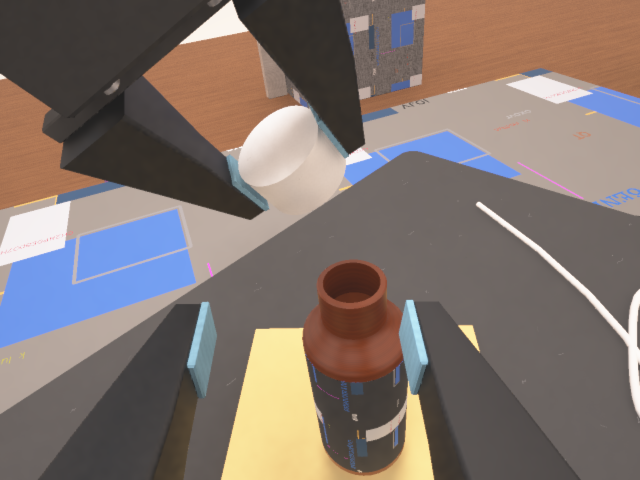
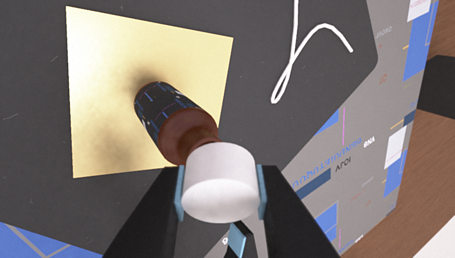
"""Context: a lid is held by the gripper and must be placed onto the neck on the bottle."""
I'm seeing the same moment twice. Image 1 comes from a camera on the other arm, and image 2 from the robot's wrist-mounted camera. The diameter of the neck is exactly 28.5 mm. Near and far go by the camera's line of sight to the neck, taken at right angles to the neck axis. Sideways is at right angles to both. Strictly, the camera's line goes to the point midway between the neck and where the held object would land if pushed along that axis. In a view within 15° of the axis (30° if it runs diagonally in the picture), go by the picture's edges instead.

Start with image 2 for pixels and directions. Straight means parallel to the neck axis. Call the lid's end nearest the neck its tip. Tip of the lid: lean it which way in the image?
Left

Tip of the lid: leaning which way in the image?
Right

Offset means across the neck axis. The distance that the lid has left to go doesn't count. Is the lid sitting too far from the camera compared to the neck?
No

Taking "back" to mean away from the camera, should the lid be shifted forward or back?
back

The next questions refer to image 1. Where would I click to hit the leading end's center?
[307, 176]

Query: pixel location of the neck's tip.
[351, 281]

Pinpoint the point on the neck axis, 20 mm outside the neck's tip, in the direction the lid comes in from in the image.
[348, 243]

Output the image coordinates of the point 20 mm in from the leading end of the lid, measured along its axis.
[277, 145]

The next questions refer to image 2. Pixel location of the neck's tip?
[207, 157]

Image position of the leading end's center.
[220, 166]

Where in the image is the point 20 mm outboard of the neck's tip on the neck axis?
[221, 172]

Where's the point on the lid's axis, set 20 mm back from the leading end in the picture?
[220, 202]

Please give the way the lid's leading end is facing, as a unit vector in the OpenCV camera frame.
[-0.03, -0.66, 0.75]

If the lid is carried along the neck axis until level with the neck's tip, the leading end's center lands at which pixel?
[189, 134]

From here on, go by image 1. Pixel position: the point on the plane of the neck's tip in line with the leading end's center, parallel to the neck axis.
[317, 255]

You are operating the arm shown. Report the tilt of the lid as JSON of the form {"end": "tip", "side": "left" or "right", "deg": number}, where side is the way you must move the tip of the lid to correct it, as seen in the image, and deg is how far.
{"end": "tip", "side": "left", "deg": 25}

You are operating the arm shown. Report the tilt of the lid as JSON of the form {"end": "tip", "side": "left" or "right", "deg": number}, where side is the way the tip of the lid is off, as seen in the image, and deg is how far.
{"end": "tip", "side": "right", "deg": 25}

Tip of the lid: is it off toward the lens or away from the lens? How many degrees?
Away from the lens, 20°

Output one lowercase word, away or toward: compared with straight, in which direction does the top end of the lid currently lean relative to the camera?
toward
